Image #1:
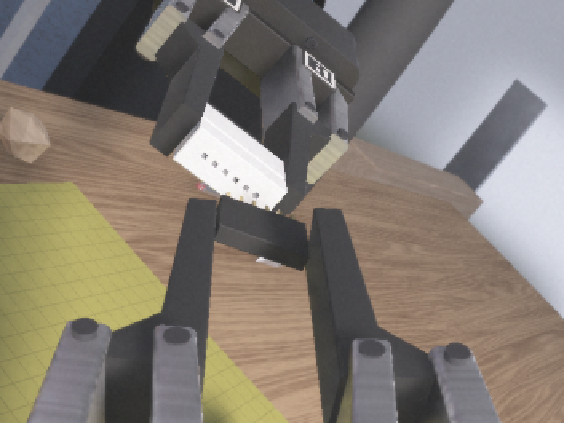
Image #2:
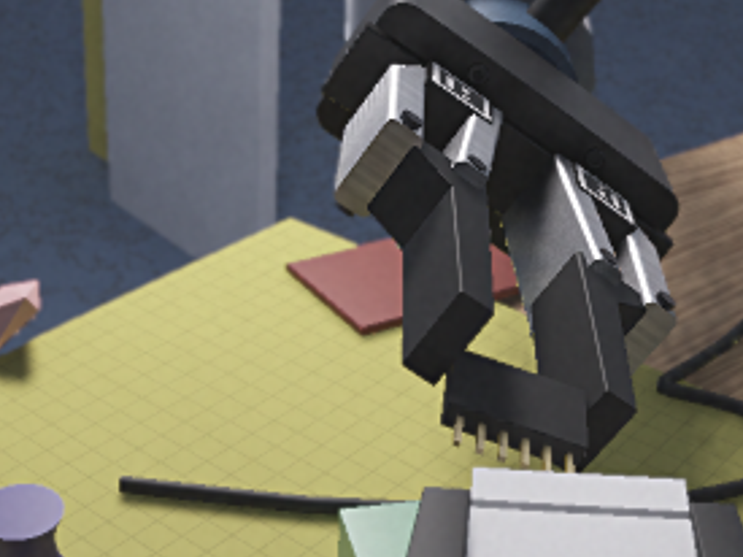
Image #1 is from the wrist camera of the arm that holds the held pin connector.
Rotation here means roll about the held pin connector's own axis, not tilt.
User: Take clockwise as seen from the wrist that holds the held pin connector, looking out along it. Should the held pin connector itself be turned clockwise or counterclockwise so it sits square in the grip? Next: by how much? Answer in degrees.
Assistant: Counterclockwise, 16°

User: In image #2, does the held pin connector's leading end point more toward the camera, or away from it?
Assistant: Toward

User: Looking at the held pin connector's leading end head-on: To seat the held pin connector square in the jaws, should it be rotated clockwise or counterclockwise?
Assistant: Clockwise
